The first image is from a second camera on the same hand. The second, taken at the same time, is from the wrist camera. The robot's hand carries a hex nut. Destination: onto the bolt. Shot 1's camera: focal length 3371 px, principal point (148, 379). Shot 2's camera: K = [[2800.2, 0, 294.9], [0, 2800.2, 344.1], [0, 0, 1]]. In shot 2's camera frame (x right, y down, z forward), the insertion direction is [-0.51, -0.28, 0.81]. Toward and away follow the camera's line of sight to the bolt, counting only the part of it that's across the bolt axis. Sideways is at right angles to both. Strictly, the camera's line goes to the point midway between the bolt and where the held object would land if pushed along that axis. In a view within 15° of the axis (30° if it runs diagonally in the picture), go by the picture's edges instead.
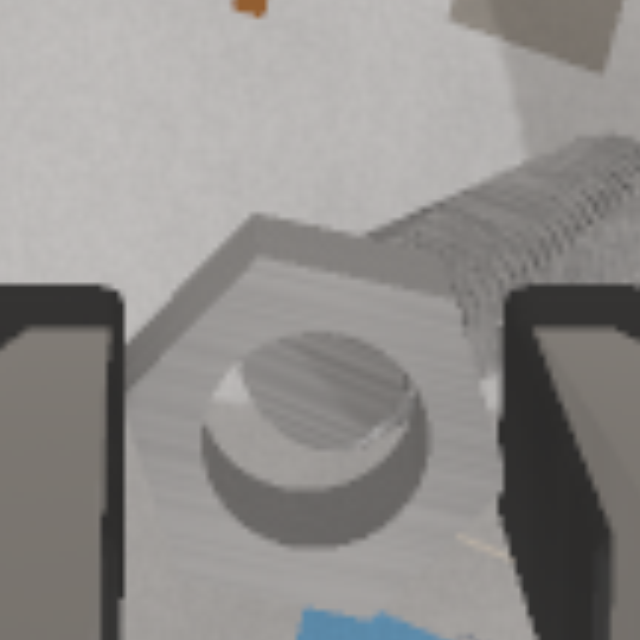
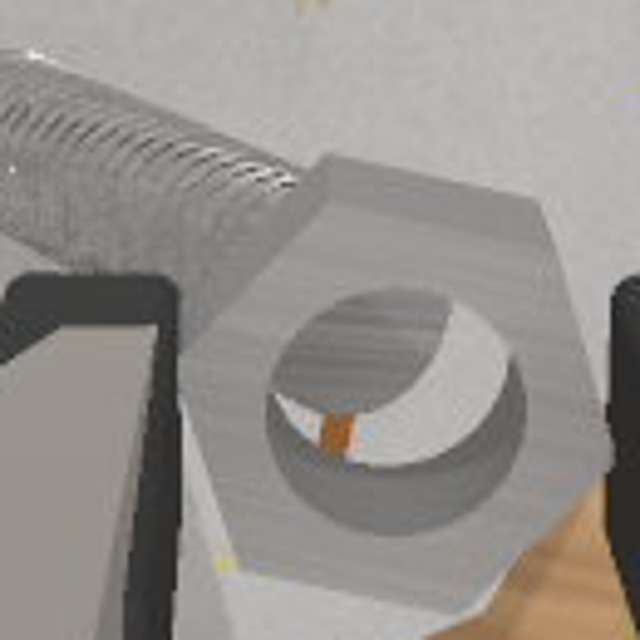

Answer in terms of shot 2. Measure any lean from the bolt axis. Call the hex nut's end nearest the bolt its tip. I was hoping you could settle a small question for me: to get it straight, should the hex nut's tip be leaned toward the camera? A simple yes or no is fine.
Yes
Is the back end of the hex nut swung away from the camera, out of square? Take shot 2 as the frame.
No
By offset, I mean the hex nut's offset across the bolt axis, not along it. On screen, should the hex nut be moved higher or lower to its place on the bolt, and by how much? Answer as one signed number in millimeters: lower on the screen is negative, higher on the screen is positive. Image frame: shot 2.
+1.1 mm
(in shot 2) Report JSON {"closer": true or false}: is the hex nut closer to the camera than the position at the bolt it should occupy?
{"closer": true}
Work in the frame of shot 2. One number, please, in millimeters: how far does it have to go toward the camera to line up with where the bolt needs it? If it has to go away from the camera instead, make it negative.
-1.8 mm
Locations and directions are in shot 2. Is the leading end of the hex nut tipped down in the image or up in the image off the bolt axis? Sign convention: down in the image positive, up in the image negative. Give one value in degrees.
-14.3
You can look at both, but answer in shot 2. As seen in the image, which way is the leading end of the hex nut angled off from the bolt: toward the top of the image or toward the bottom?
top
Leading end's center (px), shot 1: (307, 387)
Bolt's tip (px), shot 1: (318, 359)
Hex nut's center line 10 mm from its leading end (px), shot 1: (315, 440)
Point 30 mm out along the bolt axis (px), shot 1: (53, 490)
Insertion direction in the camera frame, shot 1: [0.51, -0.23, 0.83]
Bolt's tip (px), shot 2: (365, 316)
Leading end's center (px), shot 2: (387, 350)
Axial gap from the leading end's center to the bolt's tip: 5.5 mm
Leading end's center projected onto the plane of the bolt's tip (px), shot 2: (331, 321)
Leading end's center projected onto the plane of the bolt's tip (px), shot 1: (350, 365)
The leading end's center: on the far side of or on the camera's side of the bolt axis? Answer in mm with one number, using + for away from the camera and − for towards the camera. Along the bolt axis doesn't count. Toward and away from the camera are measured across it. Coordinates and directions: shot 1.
-1.8
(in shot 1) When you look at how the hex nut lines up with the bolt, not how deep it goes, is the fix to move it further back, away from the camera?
Yes
